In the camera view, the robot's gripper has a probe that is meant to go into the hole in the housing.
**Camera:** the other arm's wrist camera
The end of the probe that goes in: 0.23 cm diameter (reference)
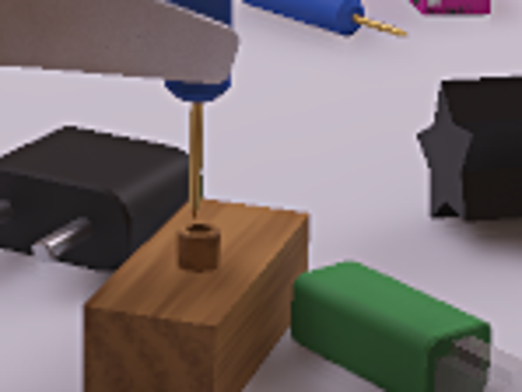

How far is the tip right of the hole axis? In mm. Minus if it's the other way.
-0.8

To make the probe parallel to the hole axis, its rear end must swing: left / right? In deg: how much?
0 degrees

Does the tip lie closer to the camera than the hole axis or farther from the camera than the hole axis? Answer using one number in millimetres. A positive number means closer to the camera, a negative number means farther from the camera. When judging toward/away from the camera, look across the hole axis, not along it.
-0.3

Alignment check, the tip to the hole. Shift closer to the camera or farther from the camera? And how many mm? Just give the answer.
0.3 mm closer
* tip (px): (194, 218)
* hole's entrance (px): (198, 228)
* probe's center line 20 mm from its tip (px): (196, 108)
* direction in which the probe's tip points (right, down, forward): [-0.02, 0.91, 0.42]
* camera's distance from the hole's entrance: 33.8 cm
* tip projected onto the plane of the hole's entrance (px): (194, 228)
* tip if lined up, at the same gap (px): (199, 218)
